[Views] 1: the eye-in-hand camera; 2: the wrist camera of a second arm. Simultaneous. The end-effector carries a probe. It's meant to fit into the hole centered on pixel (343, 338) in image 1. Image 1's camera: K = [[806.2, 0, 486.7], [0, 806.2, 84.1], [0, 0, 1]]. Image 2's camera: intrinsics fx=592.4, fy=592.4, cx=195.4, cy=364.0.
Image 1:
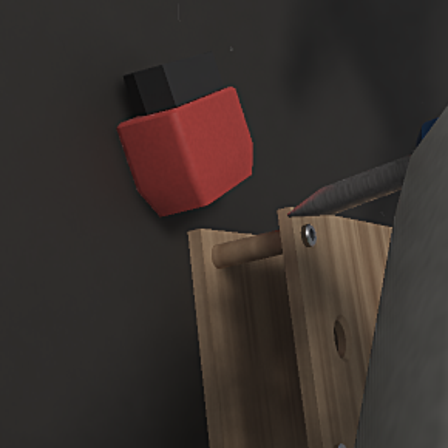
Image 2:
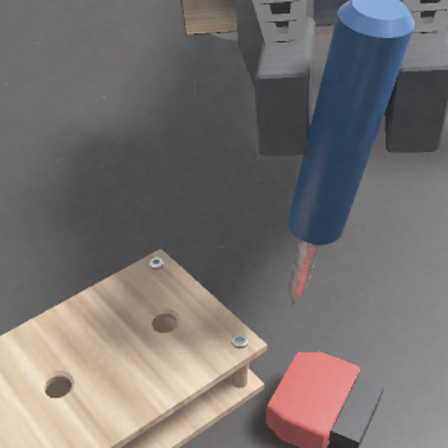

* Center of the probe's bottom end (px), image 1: (288, 215)
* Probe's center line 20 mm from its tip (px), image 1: (388, 178)
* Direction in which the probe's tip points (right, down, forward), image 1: [-0.92, 0.35, 0.18]
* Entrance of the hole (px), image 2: (164, 320)
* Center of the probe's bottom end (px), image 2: (292, 303)
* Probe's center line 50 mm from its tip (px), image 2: (336, 154)
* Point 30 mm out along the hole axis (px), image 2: (152, 243)
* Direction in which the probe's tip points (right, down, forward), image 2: [-0.06, 0.57, 0.82]
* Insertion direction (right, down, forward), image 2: [0.06, 0.60, 0.80]
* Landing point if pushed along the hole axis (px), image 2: (290, 315)
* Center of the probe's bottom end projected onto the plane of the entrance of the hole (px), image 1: (262, 221)
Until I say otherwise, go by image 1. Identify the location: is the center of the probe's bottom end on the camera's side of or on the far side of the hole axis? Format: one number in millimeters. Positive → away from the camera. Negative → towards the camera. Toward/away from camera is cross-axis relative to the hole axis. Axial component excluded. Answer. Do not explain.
-28.0
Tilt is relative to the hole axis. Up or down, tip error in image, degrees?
Down 6°
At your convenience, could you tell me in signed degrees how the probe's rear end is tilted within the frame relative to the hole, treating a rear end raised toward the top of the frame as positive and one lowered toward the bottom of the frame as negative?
+6°
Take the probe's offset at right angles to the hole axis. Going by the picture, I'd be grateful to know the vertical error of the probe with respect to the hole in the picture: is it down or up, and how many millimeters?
Up, 24.9 mm
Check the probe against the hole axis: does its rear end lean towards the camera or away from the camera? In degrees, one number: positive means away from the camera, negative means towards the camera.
-3
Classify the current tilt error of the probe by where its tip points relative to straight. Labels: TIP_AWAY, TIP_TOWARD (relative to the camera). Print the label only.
TIP_AWAY
